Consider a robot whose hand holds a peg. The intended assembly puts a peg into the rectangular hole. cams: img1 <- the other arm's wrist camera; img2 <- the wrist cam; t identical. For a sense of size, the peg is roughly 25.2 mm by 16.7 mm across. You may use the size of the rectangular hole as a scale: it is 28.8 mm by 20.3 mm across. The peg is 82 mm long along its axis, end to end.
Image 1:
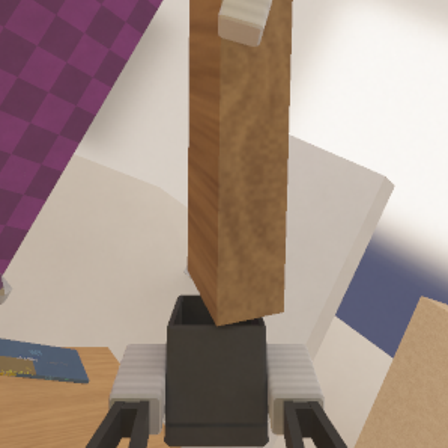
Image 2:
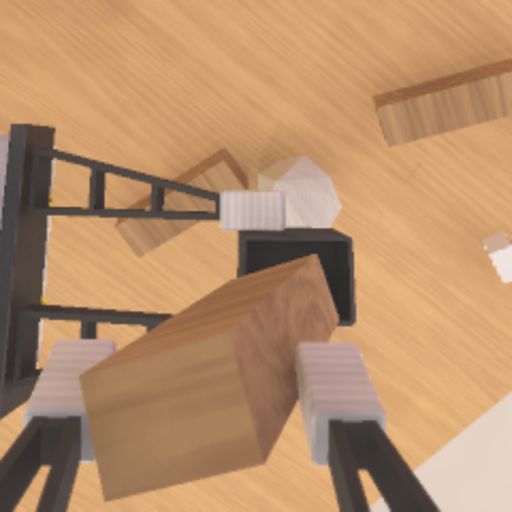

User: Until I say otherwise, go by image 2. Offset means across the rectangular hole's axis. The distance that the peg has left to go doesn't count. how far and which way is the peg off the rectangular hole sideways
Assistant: 4.8 mm left
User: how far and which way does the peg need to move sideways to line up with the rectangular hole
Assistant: 4.8 mm right
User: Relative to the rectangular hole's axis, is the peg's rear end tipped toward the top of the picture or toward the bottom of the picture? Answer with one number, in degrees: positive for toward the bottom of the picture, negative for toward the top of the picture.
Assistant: 0
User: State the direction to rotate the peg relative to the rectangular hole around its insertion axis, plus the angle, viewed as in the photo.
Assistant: clockwise, 19°
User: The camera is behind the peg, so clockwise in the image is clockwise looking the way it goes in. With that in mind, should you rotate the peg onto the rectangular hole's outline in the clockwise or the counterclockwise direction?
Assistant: Rotate it in the clockwise direction.
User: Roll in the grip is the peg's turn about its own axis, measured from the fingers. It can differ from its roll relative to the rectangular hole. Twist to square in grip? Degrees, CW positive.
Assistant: +19°
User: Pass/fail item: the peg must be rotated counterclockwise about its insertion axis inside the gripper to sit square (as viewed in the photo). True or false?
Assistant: False
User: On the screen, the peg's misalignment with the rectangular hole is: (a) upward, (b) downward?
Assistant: (b) downward
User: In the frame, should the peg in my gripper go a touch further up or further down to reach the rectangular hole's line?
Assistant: up
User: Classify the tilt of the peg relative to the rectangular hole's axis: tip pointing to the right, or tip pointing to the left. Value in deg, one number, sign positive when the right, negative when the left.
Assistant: 19
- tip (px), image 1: (231,289)
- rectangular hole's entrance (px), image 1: (216,308)
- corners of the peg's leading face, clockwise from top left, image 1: (187,270), (243,261), (283,312), (216,326)
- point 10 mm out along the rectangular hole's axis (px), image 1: (216,268)
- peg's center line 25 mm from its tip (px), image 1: (233,194)
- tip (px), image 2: (283,299)
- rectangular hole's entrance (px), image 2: (298,279)
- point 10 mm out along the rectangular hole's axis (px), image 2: (303,286)
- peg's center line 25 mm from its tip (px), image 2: (260,322)
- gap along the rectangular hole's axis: 5.6 mm
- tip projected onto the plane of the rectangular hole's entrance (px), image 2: (281,294)
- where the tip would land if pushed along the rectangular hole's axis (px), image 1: (231,313)
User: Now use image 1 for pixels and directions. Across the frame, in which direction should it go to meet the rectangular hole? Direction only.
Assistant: left
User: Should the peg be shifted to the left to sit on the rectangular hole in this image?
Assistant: Yes
